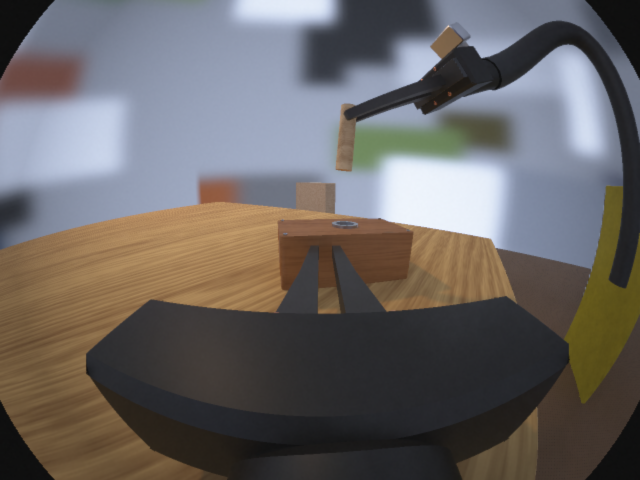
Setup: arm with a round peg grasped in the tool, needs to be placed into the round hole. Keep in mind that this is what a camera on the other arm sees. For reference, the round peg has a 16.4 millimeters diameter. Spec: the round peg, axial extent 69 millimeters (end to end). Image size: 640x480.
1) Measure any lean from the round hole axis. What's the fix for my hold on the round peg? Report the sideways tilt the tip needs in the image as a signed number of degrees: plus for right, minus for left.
4°
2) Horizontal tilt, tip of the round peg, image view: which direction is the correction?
Right
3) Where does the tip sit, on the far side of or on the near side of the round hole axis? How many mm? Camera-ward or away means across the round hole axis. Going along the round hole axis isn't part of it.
Can't tell exactly from this view: probably between 7.0 mm to the near side and 16.0 mm to the far side. I'd look again from closer, or from another side.
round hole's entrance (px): [344, 223]
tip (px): [343, 170]
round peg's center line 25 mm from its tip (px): [345, 146]
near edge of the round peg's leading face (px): [343, 169]
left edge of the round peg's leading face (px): [335, 169]
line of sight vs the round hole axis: 79°
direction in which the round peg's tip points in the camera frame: [-0.09, 0.97, 0.22]
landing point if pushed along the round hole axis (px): [342, 222]
